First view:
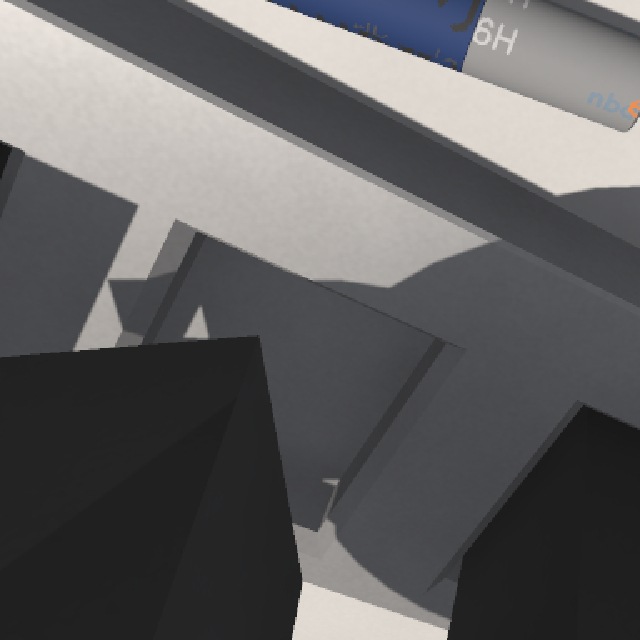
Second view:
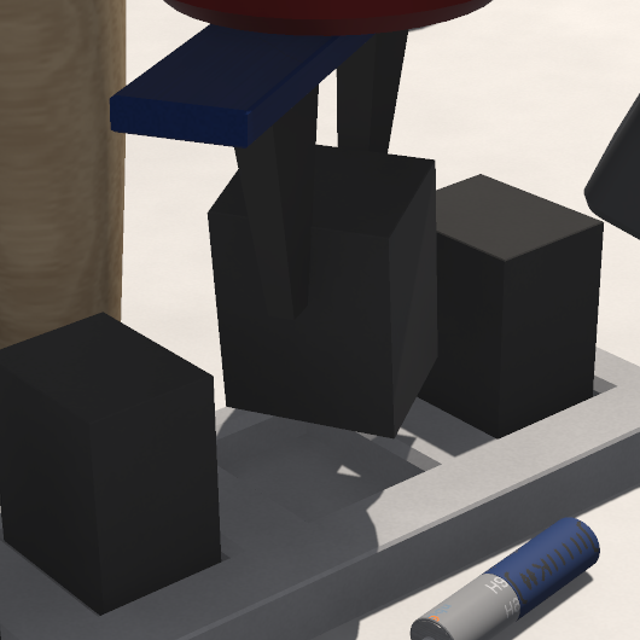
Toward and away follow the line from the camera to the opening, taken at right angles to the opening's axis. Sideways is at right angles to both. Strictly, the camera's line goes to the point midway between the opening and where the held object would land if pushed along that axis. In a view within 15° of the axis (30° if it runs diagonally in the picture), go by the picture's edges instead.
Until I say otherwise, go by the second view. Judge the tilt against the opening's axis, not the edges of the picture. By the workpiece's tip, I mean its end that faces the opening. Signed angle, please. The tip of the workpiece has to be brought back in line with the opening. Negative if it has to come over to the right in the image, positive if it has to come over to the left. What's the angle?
2°
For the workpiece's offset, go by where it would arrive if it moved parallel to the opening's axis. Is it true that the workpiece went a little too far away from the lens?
Yes
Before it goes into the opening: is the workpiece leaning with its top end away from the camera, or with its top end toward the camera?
toward
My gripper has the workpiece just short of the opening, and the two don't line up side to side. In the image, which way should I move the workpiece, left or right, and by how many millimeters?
Left, 5.0 mm
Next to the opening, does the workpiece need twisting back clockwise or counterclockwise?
clockwise
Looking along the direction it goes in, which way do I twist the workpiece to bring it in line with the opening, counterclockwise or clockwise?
Twist it 30° clockwise.
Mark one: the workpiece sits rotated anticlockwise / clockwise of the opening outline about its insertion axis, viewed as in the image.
anticlockwise
